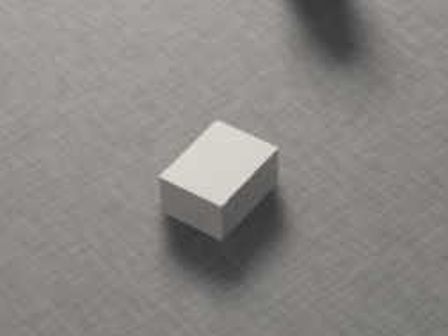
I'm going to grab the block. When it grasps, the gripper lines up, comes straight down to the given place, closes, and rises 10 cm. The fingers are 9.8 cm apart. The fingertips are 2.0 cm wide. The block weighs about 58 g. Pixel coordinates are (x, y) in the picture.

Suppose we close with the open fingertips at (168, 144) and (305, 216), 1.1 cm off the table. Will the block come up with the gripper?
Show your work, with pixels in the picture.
Way in: clear.
The fingers overlap it by 1.6 cm from their tips.
Width at the pads: 4.2 cm
Once gripped, the pads press on it head-on.
Weight: about 58 g
Center of mass: (219, 179), 0.7 cm horizontally from the middle of where it's gripped
The pads can hold that.
Answer: Yes
